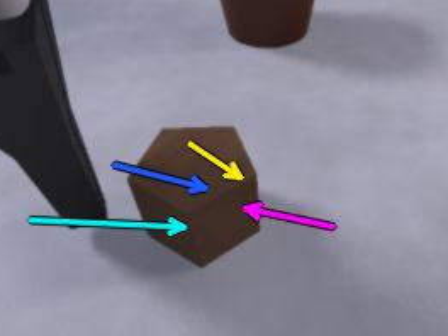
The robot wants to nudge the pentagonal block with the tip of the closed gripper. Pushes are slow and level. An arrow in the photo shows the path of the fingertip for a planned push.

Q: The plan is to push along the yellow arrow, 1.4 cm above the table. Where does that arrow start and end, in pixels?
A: From (190, 144) to (240, 177)

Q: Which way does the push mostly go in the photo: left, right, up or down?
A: right

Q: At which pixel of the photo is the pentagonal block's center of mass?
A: (200, 192)

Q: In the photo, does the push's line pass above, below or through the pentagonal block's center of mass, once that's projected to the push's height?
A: Above it

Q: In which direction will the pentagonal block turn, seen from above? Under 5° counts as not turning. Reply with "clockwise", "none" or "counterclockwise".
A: clockwise
